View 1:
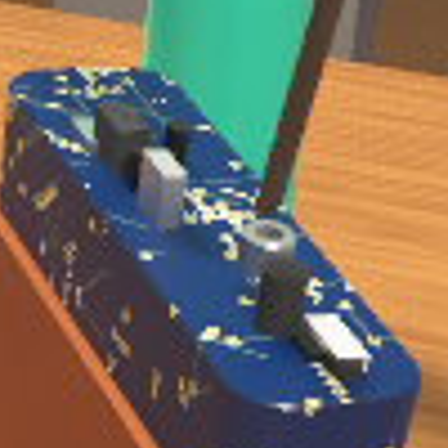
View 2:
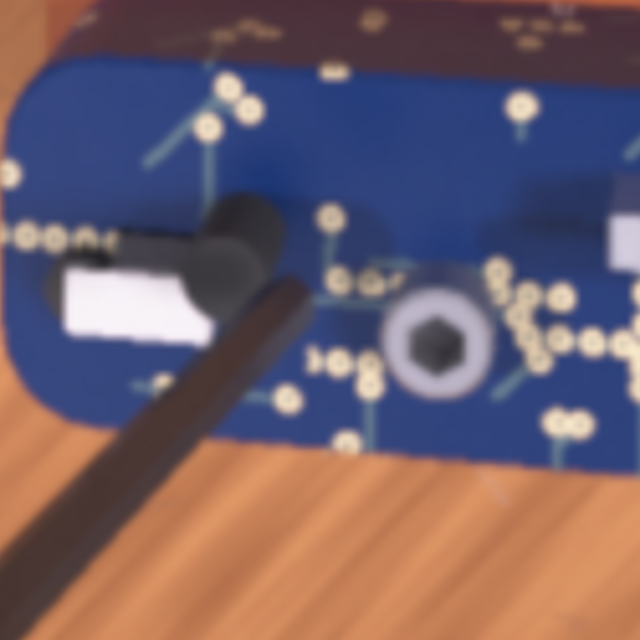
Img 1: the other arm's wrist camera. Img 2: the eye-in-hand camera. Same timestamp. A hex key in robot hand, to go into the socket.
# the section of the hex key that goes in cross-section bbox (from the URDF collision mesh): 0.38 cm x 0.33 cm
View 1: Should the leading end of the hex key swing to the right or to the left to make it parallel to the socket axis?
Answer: Right
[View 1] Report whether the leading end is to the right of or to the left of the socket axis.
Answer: Left
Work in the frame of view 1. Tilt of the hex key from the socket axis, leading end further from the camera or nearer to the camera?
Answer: Further
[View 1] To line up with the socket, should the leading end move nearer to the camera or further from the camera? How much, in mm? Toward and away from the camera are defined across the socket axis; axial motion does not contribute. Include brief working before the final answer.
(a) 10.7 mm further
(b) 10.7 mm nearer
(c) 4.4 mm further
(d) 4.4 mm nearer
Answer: View 1: leading end at (266, 210), socket at (269, 232)
View 2: leading end at (291, 300), socket at (436, 346)
Let g be the gap along the axis, d the offset away from view 1's camera, and s the offset to the right in view 1
s ≈ -1.0 mm
In view 1 it looks 2.7 mm out along the axis: 0.88 g + 0.47 d = 2.7
In view 2 it looks -9.7 mm across the axis (right is positive): 0.94 d - 0.33 s = -9.7
Solving: g = 8.8 mm, d = -10.7 mm
Final answer: a
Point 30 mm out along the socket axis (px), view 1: (307, 28)
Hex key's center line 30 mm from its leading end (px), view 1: (323, 20)
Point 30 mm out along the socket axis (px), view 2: (390, 575)
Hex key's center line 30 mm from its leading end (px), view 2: (97, 504)
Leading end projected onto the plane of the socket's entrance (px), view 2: (310, 248)
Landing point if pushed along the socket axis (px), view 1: (255, 268)
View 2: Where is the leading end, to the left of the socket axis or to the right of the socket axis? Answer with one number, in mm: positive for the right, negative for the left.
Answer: -10.0
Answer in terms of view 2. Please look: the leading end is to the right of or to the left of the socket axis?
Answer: Left
